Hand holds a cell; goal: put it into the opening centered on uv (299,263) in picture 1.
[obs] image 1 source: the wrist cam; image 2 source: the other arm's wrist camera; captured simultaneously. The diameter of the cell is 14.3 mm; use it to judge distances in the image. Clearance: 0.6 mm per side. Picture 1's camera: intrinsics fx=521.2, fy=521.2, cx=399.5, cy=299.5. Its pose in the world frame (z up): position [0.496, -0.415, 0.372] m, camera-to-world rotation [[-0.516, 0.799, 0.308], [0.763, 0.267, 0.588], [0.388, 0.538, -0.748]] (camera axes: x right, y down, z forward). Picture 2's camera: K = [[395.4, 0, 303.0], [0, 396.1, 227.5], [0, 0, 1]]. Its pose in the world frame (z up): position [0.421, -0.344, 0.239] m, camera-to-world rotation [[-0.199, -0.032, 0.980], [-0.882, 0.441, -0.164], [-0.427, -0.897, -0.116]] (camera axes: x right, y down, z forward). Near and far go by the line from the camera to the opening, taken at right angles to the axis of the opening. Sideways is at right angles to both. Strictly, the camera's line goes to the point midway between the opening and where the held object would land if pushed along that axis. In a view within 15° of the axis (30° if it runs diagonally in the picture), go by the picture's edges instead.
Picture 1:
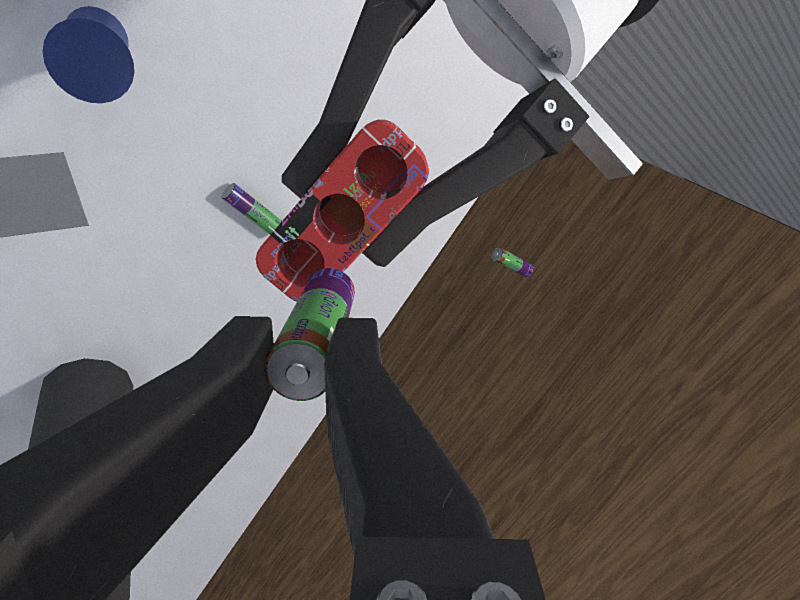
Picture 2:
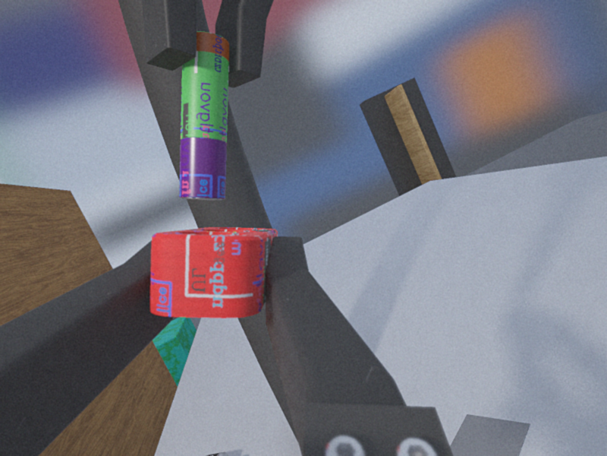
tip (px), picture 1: x=330, y=290
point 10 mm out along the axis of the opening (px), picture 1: x=293, y=273
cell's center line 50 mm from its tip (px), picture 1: x=298, y=372
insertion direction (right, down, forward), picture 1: [0.01, -0.35, 0.94]
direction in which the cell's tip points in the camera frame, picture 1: [0.01, -0.35, 0.94]
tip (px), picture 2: x=202, y=199
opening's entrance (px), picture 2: x=239, y=228
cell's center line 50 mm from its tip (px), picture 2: x=206, y=41
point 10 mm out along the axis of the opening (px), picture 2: x=240, y=198
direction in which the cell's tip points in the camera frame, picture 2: [-0.03, 1.00, 0.03]
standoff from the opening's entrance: 9.2 mm
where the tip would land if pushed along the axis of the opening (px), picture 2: x=201, y=227
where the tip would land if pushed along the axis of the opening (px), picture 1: x=334, y=280
